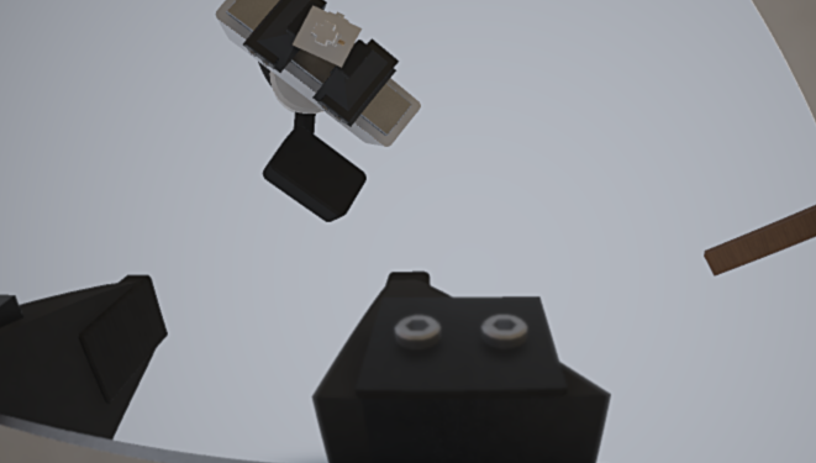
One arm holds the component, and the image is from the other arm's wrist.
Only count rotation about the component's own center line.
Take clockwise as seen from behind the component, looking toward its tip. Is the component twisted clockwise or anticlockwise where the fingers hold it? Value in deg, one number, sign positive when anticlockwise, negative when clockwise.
-13
